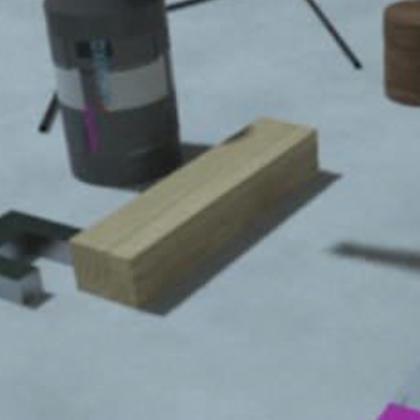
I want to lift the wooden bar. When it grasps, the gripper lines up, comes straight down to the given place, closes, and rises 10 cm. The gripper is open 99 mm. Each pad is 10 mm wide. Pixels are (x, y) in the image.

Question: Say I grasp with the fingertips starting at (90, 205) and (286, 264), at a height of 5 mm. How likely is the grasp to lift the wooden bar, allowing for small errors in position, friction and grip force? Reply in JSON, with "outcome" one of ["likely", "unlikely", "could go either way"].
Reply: {"outcome": "likely"}
